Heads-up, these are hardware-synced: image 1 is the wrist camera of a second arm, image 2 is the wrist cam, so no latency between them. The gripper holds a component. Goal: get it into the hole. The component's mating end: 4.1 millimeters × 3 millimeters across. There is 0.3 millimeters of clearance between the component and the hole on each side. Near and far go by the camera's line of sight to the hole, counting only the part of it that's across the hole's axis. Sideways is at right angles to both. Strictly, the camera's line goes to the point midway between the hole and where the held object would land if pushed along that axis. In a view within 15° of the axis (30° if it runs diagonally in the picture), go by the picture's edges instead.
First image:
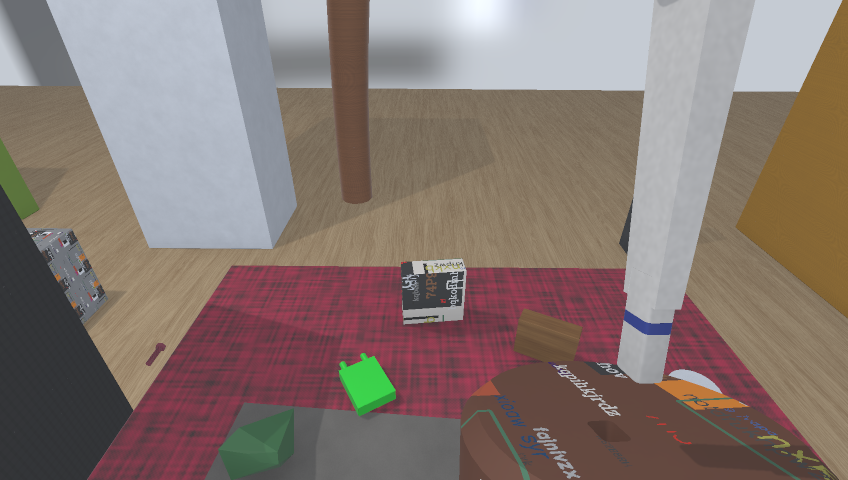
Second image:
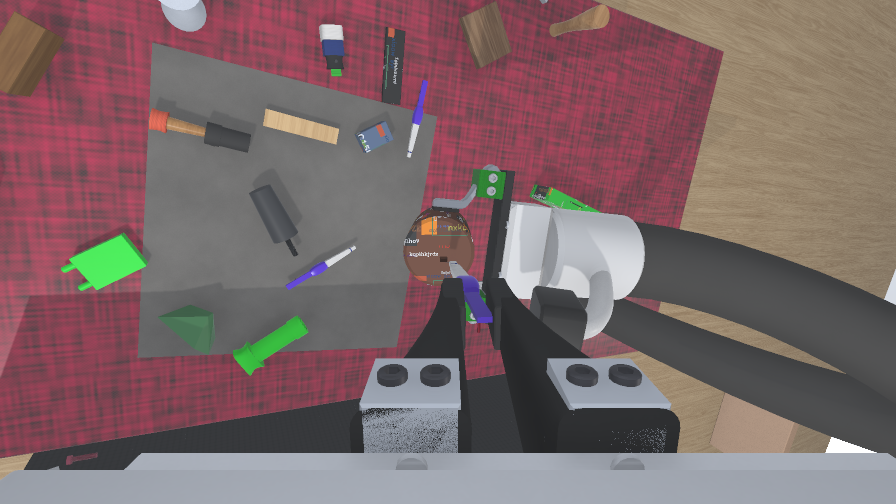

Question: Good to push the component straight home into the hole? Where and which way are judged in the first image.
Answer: Not yet. Swing the component's back end 5 degrees left and 6 degrees farther from the camera, pivoting on its leading end. Shift the component 2.7 mm left and 4.5 mm farther from the camera. Then guide it straight in.
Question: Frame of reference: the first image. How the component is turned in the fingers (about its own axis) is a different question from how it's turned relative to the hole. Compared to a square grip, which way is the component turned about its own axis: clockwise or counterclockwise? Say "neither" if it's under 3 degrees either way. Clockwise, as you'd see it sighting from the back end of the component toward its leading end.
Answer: neither
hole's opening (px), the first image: [608, 430]
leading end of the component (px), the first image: [638, 373]
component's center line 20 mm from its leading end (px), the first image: [669, 185]
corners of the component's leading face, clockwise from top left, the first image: [614, 363], [639, 363], [664, 383], [636, 384]
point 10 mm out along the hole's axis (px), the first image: [613, 350]
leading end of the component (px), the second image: [452, 263]
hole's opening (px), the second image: [443, 259]
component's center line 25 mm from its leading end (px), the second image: [459, 275]
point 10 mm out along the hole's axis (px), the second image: [443, 263]
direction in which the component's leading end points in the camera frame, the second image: [-0.13, -0.21, 0.97]
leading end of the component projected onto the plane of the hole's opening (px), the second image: [452, 259]
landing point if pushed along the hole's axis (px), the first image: [632, 456]
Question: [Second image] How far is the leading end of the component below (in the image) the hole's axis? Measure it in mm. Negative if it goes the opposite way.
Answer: 0.2
